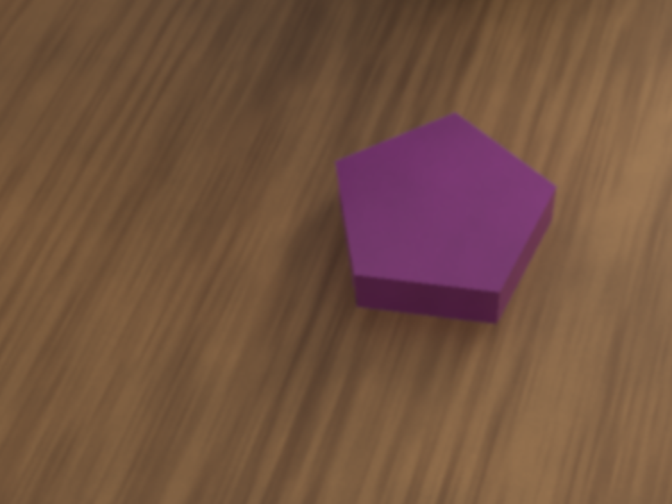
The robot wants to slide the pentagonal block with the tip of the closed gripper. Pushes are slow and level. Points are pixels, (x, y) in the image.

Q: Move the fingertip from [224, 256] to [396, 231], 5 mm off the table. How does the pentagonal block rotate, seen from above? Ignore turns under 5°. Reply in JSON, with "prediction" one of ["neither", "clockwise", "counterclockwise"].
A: {"prediction": "neither"}

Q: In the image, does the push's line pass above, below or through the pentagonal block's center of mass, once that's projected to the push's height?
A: Through it
